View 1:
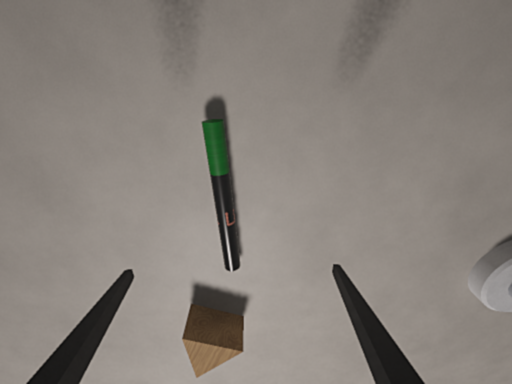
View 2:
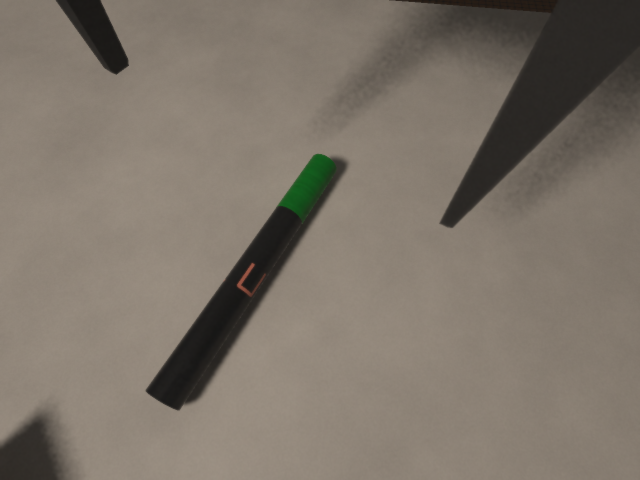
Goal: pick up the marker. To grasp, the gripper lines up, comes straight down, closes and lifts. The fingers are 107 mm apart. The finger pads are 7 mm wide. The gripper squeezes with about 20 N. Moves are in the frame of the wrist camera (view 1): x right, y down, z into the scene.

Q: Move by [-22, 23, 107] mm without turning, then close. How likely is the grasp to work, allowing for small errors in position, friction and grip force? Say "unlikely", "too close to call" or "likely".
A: likely

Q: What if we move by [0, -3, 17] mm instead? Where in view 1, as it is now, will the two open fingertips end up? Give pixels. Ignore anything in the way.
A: [147, 257] and [323, 253]

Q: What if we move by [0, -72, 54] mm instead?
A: [169, 153] and [310, 151]

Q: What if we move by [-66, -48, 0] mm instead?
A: [9, 182] and [210, 179]

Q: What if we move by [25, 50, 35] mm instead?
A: [196, 329] and [352, 324]
